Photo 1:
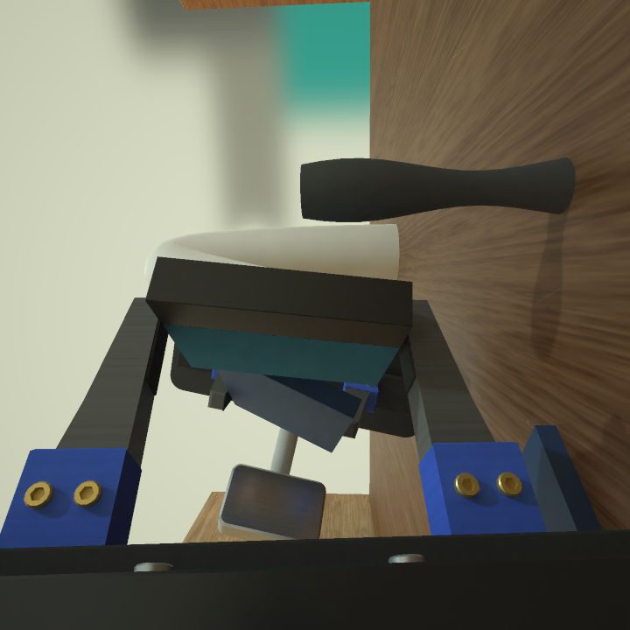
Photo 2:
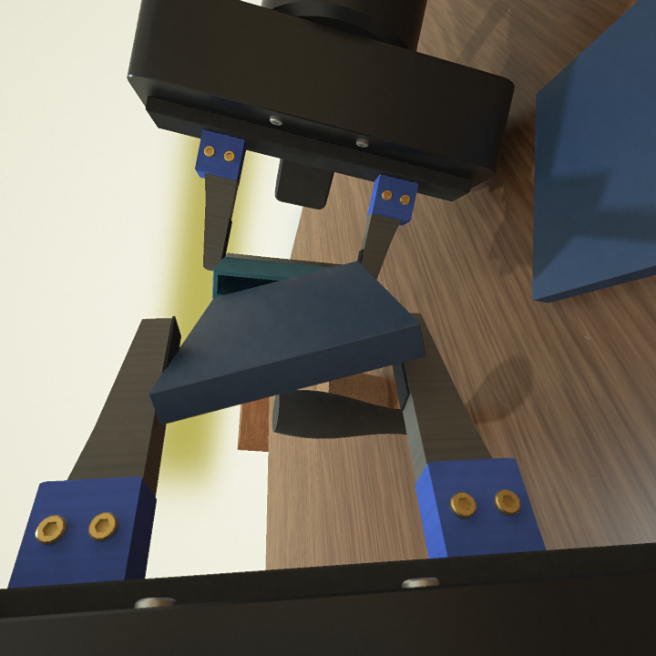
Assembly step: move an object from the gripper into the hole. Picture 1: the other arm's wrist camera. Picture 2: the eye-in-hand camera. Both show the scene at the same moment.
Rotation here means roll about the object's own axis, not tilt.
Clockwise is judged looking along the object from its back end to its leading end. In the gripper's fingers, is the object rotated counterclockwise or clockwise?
counterclockwise
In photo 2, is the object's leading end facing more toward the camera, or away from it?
away
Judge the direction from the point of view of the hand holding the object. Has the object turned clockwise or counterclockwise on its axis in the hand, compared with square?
counterclockwise
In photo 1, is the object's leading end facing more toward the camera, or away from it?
toward
